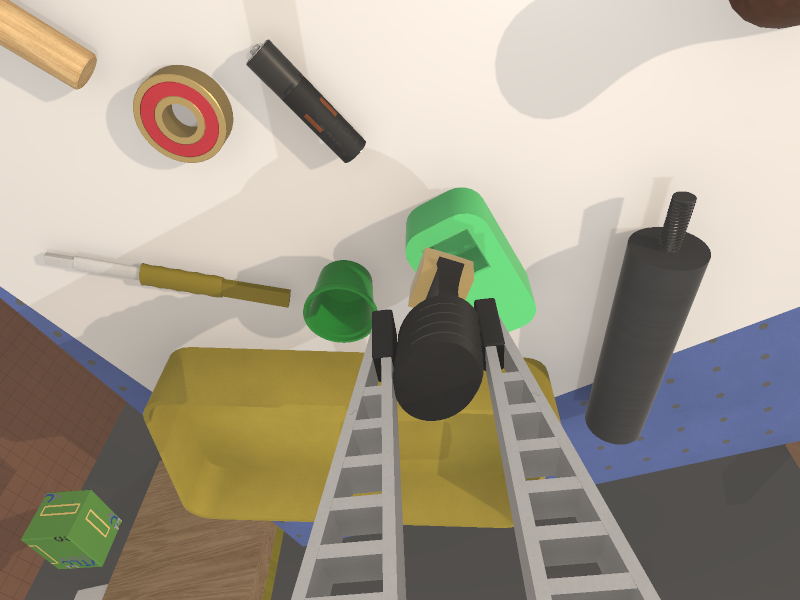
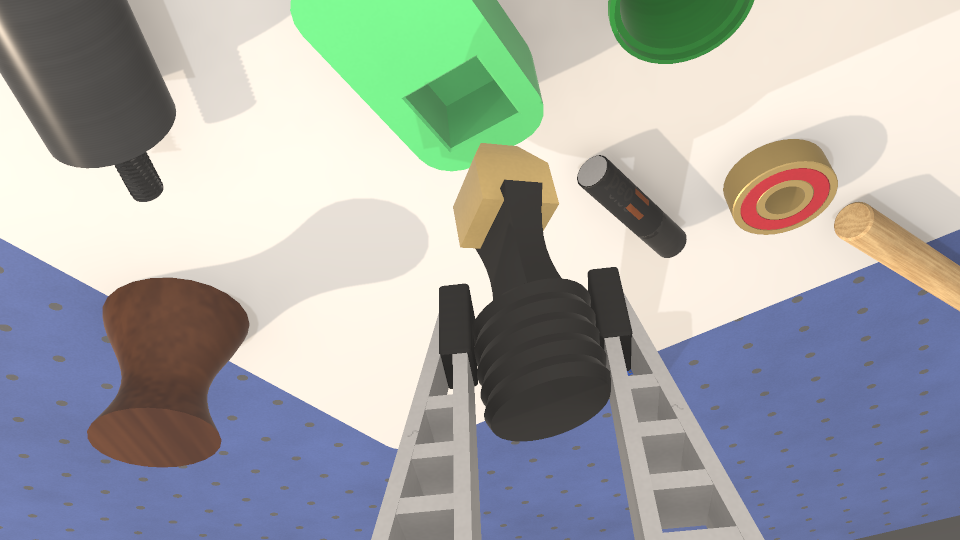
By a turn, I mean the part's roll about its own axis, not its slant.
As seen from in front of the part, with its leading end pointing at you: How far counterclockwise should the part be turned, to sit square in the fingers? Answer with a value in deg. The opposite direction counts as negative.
-24
